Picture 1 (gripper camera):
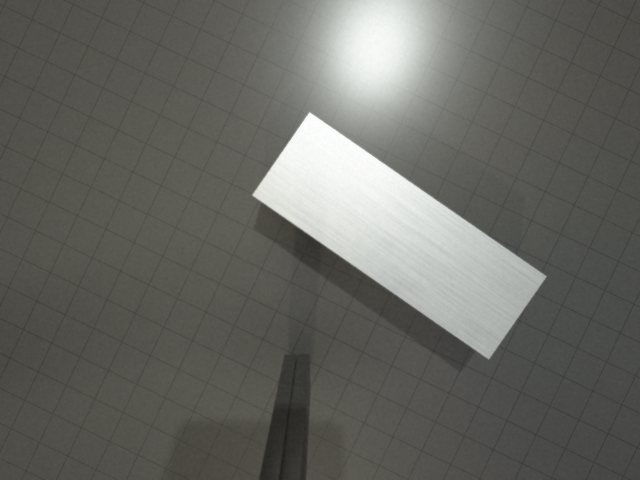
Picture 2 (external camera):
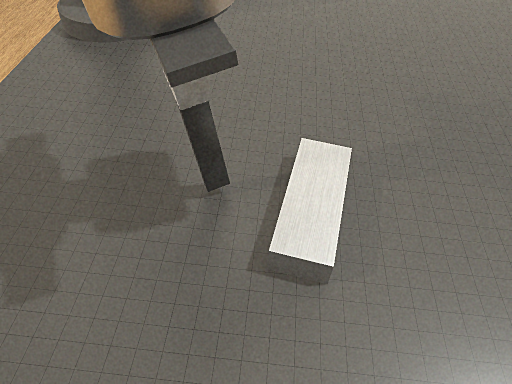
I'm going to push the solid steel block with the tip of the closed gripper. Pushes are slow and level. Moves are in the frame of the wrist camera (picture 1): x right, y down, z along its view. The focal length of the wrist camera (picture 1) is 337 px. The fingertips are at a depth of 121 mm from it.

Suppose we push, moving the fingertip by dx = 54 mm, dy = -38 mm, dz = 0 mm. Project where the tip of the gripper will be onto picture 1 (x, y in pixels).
(449, 266)

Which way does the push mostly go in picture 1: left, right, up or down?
right

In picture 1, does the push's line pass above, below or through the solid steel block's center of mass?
Below it

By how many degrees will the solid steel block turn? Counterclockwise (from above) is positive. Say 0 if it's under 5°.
30

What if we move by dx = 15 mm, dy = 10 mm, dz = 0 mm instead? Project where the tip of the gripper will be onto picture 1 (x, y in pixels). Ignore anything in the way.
(339, 398)
